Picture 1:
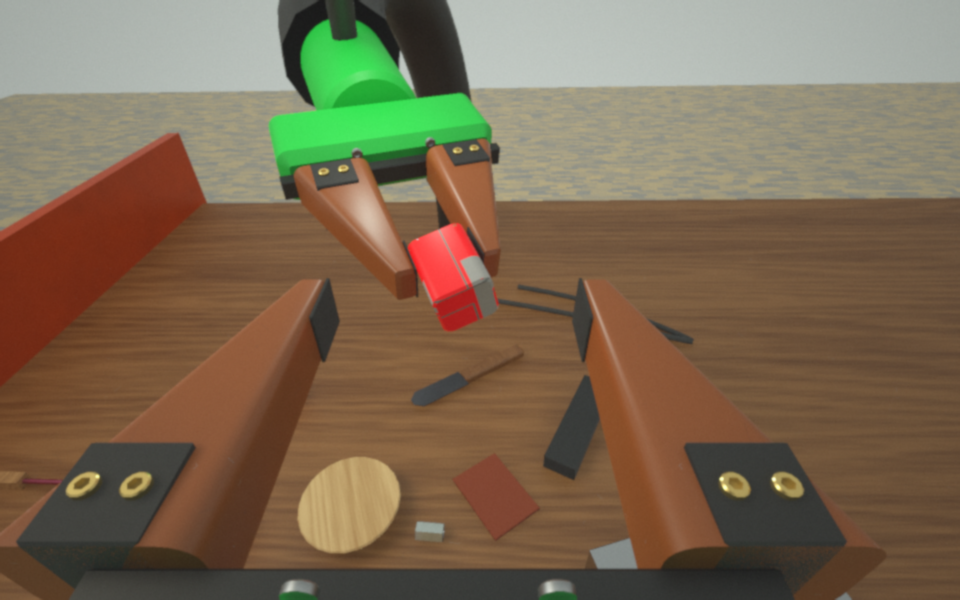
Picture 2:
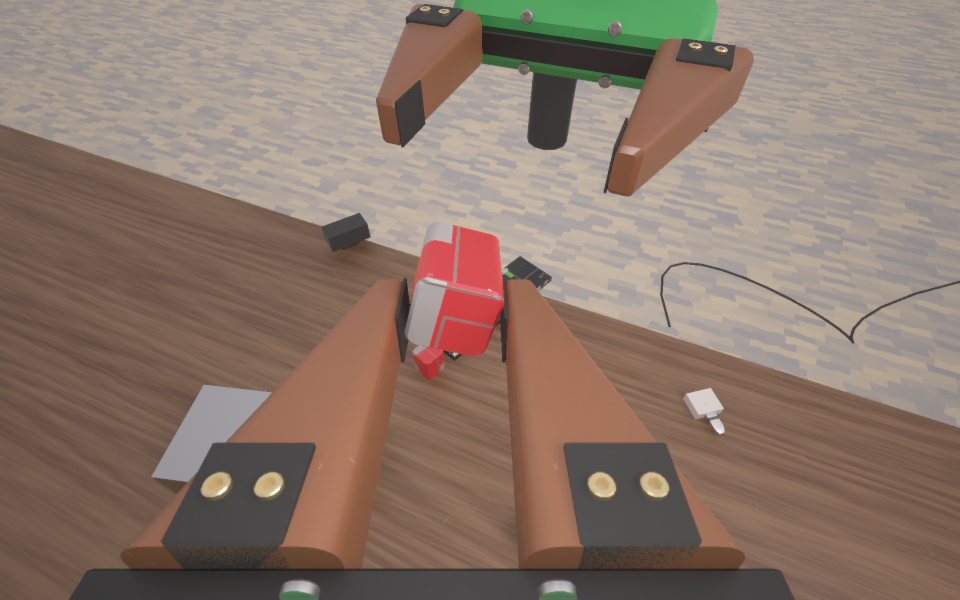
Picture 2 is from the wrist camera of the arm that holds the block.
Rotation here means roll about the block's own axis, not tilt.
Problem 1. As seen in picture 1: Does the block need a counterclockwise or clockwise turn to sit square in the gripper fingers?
clockwise

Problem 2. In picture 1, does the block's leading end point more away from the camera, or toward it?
toward
